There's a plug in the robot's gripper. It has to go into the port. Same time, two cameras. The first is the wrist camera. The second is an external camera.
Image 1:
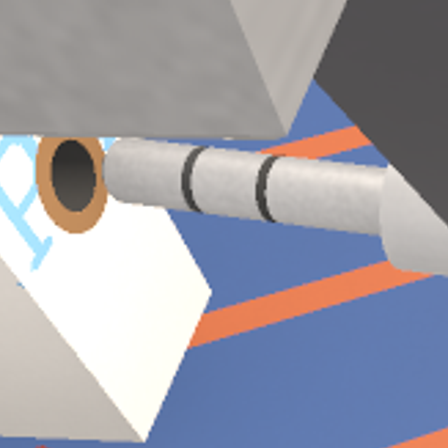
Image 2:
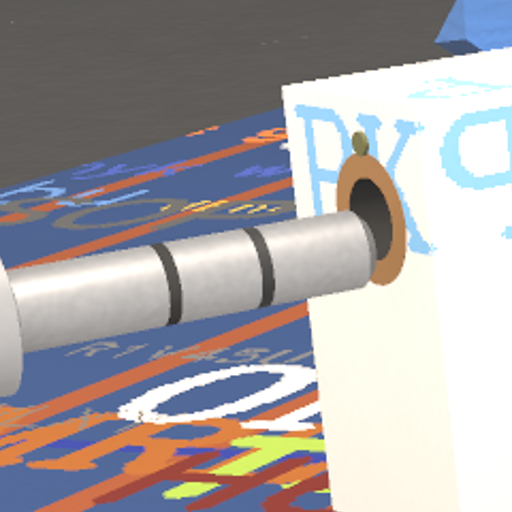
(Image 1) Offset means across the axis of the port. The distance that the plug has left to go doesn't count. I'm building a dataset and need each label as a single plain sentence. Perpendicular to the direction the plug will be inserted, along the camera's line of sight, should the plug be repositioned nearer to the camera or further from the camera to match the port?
It should be repositioned nearer to the camera.
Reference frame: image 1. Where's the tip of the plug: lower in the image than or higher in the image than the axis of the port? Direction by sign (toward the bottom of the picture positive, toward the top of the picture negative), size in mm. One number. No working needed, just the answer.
-1
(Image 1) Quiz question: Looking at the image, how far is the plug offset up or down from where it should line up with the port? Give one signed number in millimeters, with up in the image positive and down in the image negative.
+1 mm
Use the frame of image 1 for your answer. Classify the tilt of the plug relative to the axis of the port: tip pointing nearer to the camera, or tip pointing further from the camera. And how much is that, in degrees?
further, 5.1 degrees
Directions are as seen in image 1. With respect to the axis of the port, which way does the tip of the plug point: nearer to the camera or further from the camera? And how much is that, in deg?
further, 5.1 degrees
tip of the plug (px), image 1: (116, 169)
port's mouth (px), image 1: (73, 176)
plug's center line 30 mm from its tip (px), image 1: (407, 204)
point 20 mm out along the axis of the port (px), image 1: (278, 181)
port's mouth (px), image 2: (371, 219)
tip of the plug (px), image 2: (365, 247)
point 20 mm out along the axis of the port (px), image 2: (145, 264)
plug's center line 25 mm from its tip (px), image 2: (60, 303)
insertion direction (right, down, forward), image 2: [0.77, -0.21, 0.60]
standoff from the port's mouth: 2 mm
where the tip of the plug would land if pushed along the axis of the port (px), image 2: (390, 241)
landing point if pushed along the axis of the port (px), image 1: (93, 168)
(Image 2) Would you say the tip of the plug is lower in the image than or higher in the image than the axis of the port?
lower
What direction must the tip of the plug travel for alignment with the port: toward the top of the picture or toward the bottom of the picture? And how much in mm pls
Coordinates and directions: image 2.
up, 2 mm
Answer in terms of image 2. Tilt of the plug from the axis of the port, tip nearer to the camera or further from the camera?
nearer
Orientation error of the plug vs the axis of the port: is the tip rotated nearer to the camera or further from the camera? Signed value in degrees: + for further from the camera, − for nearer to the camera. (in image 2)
-7.1
